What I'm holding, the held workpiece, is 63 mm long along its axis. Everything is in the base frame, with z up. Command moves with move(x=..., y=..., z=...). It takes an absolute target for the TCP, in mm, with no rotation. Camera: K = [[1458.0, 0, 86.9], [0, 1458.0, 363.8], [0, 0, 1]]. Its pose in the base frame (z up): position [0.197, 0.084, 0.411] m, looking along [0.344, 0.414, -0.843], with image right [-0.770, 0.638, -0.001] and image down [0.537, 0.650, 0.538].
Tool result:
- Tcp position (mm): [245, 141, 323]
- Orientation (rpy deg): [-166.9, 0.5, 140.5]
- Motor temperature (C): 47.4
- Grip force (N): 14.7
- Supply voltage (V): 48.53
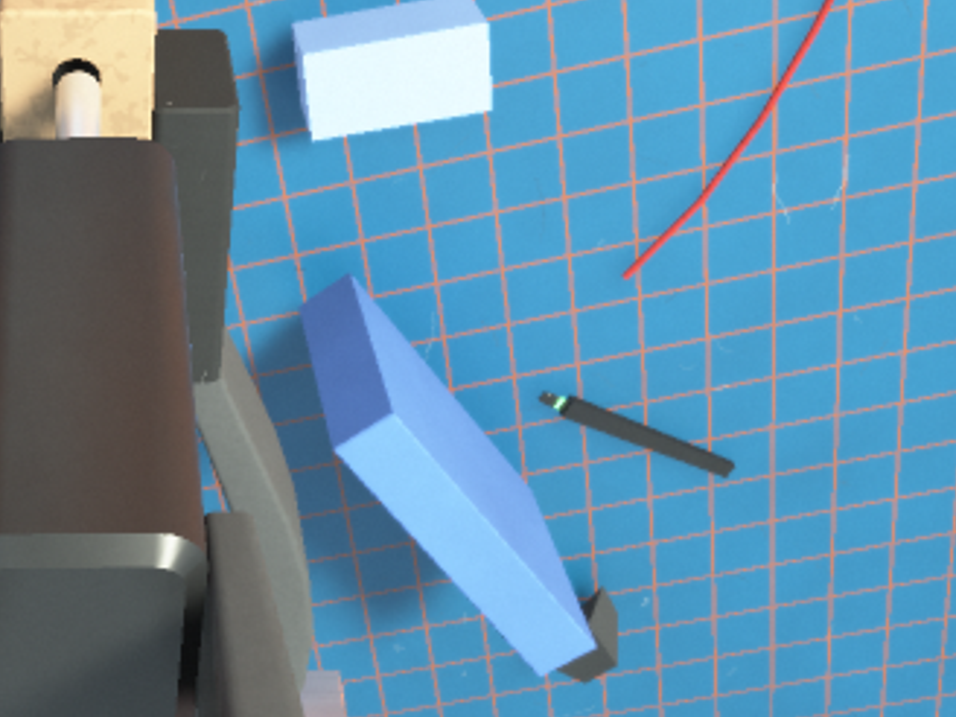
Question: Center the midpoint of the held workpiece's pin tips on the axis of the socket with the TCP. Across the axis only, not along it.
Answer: move(x=245, y=141, z=323)

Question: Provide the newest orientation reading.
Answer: [-166.9, 0.5, 140.5]

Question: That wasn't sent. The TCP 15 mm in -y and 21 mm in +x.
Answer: move(x=266, y=126, z=323)
